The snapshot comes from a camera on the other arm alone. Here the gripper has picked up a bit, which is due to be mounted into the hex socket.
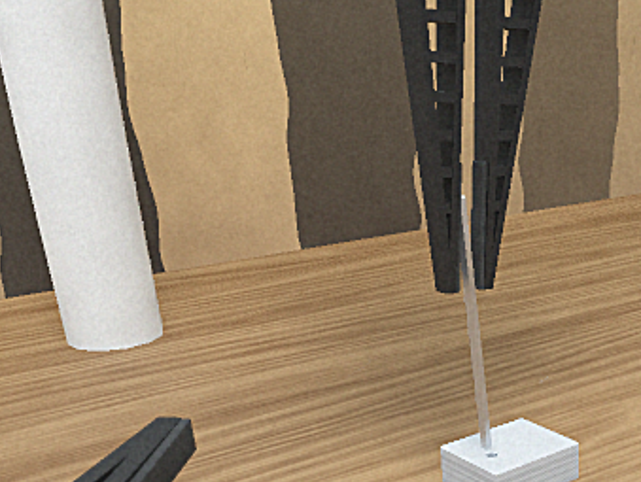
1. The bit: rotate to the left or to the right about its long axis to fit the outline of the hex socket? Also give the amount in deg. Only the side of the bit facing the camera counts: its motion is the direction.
Unclear from this view: probably between 62° left and 11° right. A closer look or another angle would help.
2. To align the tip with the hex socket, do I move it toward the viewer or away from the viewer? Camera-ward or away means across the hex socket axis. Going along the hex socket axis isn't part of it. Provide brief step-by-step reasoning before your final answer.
Tip at (486, 446), hex socket at (491, 454)
Gap along the axis ≈ 1.3 mm
Pushed straight in, it lands at (486, 449)
Its miss has a component of 4.4 px away from the viewer
Scale that way ≈ 1.22 px/mm
Offset = 4.4 / 1.22 = 3.6 mm
Final answer: toward
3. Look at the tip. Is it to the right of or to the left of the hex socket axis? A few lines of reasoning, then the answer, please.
Tip at (486, 446), hex socket at (491, 454)
Gap along the axis ≈ 1.3 mm
Pushed straight in, it lands at (486, 449)
Its miss has a component of 4.5 px to the left
Scale that way ≈ 2.94 px/mm
Offset = 4.5 / 2.94 = 1.5 mm
Final answer: left
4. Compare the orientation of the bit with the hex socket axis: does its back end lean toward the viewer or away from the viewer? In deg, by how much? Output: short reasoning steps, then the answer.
If it were straight, the bit would be seen about 66° from end-on
It's seen about 62° from end-on
Its back end leans 66 - 62 = 4° toward the viewer, so its tip points away from the viewer
Final answer: toward, 4°
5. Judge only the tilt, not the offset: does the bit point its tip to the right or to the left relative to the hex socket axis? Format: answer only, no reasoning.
right
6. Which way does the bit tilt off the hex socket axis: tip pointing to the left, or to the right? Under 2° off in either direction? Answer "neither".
right
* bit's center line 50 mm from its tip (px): (471, 305)
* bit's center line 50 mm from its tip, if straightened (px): (481, 301)
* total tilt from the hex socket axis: 6°
